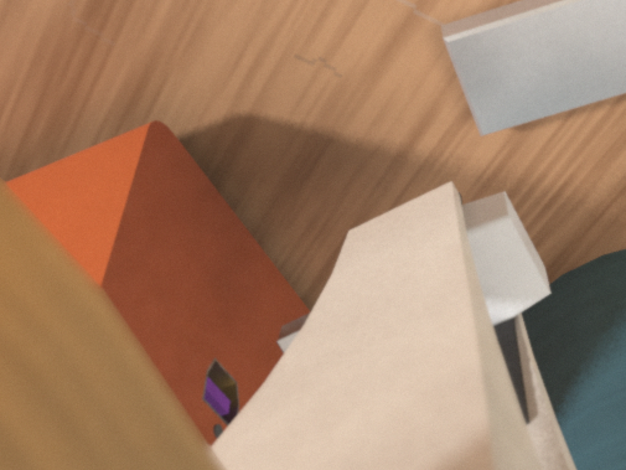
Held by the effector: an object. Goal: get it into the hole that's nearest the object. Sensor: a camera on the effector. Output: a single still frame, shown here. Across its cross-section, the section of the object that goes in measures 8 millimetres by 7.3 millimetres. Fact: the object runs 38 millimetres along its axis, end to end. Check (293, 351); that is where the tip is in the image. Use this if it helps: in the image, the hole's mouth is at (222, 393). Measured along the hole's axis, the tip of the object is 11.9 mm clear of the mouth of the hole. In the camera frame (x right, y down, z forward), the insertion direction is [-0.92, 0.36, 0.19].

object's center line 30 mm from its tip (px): (477, 264)
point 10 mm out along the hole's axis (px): (283, 372)
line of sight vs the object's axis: 69 degrees
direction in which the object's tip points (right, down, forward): [-0.89, 0.44, 0.14]
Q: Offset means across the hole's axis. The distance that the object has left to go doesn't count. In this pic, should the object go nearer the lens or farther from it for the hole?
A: Nearer
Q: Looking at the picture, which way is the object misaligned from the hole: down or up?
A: Up
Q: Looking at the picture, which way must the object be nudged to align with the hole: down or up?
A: Down
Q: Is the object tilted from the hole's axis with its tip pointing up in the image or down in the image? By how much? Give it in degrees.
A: down, 5 degrees
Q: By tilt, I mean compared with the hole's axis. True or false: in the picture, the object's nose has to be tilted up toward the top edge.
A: True
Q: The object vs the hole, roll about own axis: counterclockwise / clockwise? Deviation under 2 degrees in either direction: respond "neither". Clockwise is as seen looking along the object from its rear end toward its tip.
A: clockwise
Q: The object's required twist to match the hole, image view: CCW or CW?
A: CCW
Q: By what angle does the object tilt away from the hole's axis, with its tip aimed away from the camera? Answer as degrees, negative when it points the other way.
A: -2
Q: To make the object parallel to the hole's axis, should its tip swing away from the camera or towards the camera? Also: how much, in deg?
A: away, 2 degrees
